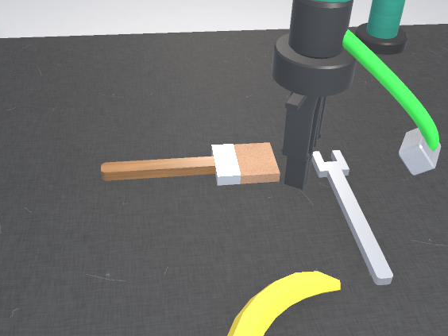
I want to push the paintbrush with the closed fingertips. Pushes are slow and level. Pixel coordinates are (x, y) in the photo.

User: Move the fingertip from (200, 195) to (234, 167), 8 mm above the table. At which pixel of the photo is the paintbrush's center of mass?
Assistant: (212, 164)

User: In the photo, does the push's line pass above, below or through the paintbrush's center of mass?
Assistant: Below it

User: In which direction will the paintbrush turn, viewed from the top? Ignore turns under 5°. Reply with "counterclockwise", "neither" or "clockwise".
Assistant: counterclockwise
